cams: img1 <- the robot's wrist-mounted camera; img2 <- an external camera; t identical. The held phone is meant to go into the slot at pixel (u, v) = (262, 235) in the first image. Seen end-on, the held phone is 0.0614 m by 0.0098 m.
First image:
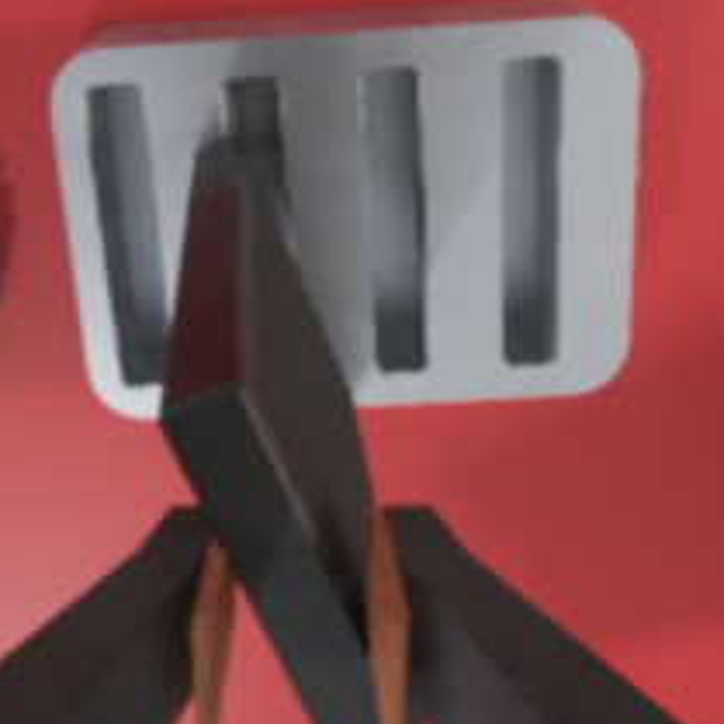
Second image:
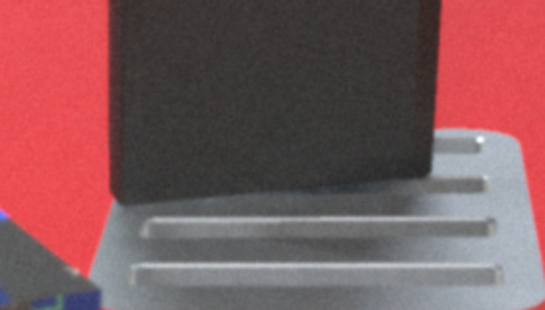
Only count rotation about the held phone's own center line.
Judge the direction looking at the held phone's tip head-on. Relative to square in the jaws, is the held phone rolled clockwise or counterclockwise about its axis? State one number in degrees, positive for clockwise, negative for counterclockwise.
23
